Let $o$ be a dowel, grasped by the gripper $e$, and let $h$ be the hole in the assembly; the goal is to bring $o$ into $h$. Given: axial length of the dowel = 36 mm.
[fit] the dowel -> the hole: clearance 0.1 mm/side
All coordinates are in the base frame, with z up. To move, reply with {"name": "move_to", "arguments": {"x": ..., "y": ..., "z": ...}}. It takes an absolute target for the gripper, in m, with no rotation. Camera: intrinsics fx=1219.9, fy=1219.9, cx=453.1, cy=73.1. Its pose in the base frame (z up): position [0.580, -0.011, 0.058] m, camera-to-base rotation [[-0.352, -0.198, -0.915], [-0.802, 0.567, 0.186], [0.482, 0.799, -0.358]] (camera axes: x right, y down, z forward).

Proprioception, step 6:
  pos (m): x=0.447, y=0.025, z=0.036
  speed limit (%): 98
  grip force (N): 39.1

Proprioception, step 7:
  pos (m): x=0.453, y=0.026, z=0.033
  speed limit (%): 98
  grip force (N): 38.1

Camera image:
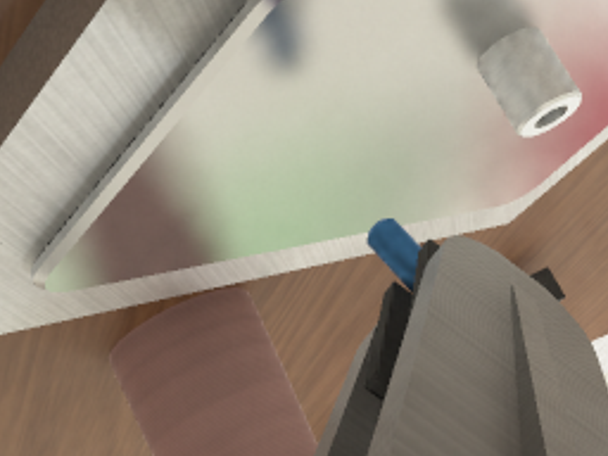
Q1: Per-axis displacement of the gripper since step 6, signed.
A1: x=0.006, y=0.001, z=-0.003
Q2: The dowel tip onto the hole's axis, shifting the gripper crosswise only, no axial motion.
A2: {"name": "move_to", "arguments": {"x": 0.445, "y": 0.004, "z": 0.033}}
